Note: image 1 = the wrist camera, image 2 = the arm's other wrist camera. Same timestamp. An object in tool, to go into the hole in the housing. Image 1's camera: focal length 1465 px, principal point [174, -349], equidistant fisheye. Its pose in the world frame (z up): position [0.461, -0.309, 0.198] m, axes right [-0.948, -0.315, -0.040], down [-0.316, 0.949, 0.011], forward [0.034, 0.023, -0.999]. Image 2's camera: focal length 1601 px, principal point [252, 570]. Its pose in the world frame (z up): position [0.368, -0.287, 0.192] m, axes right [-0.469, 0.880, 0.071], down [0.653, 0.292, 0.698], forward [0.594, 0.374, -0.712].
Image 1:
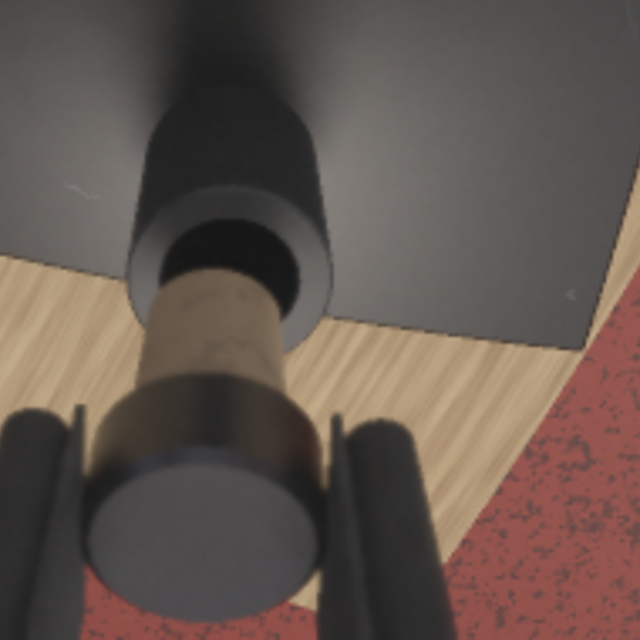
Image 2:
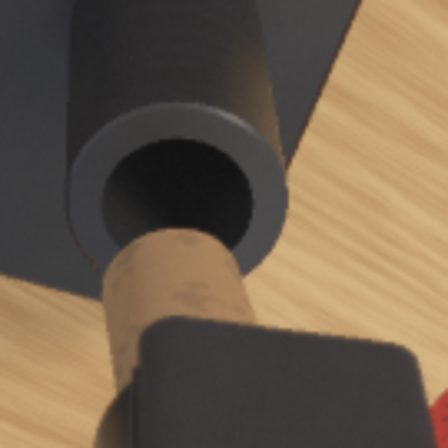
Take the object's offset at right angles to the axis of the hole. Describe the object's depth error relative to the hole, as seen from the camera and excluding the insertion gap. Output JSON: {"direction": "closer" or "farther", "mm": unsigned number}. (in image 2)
{"direction": "farther", "mm": 1.3}

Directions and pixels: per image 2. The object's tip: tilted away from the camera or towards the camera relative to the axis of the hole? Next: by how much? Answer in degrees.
2° towards

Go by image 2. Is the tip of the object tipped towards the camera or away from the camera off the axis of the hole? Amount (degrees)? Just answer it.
2° towards

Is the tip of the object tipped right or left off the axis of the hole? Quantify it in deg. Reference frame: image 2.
6° left

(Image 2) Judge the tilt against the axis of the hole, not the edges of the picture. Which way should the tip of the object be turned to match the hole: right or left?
Right

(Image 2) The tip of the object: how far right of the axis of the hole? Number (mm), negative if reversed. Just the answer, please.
-1.1
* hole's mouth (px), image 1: [229, 281]
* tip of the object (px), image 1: [213, 324]
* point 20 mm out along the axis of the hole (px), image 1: [228, 372]
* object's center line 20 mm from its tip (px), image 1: [207, 450]
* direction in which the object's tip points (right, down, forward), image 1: [0.05, -0.13, 0.99]
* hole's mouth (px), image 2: [177, 207]
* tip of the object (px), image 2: [171, 288]
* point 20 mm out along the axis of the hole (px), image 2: [186, 329]
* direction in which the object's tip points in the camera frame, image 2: [-0.18, -0.71, 0.68]
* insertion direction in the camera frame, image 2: [-0.07, -0.70, 0.71]
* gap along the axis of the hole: 11.7 mm
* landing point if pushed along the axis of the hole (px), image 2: [167, 219]
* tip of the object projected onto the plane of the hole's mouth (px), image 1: [215, 274]
